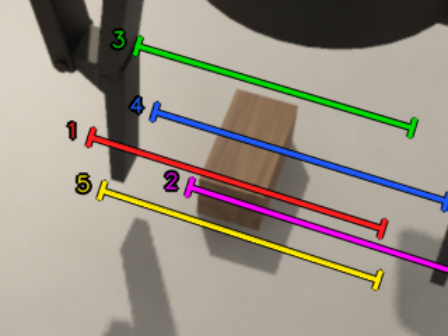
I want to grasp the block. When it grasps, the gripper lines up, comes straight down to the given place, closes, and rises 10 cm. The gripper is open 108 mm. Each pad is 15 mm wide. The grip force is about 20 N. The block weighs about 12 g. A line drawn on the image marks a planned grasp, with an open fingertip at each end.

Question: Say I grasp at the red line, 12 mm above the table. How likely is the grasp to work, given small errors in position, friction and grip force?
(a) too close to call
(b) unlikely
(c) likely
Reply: c
